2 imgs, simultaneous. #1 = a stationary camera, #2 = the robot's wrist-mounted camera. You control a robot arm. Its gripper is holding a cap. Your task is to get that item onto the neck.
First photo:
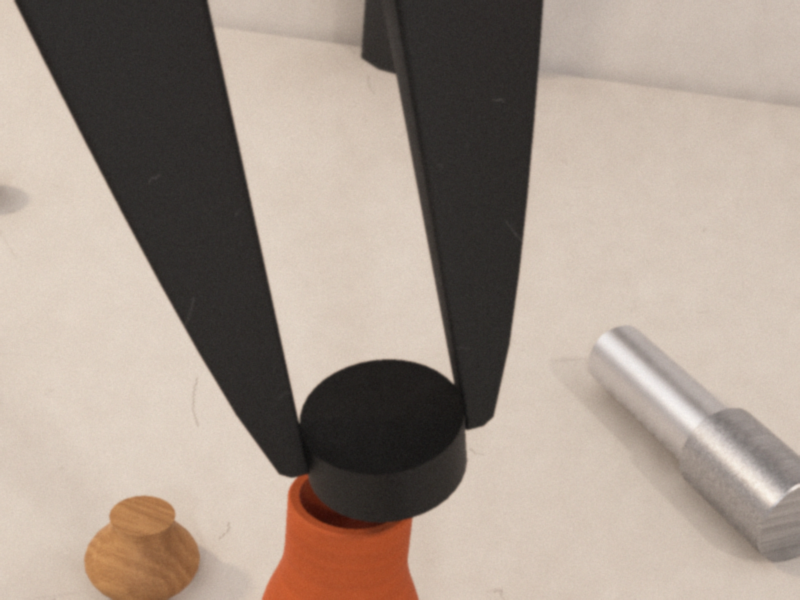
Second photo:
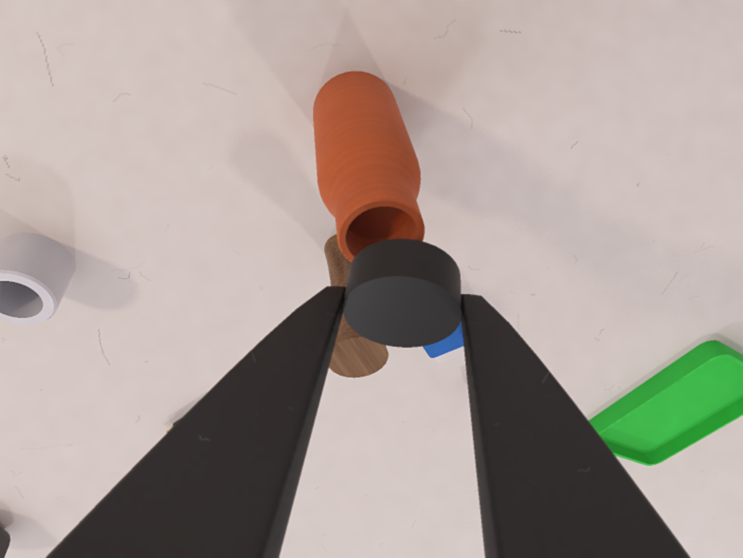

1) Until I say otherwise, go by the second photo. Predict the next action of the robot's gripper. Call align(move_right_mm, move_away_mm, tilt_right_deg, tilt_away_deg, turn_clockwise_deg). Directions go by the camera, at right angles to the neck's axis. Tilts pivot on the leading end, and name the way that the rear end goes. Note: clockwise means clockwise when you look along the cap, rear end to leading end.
align(-3.5, -6.2, 13, -6, 0)
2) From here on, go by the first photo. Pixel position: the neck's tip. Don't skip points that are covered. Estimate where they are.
[351, 496]
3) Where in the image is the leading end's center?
[387, 462]
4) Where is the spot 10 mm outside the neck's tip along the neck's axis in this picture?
[355, 453]
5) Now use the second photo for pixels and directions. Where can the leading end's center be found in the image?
[404, 277]
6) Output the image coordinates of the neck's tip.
[381, 236]
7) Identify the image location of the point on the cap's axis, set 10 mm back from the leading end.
[402, 307]
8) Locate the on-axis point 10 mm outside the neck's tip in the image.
[386, 260]
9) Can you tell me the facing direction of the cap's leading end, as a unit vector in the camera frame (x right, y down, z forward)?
[0.09, -0.76, 0.64]
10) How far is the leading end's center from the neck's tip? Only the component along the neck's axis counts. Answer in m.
0.0111 m
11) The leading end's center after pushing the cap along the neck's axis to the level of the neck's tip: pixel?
[397, 251]
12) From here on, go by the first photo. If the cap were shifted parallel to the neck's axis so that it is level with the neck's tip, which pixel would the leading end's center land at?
[382, 511]
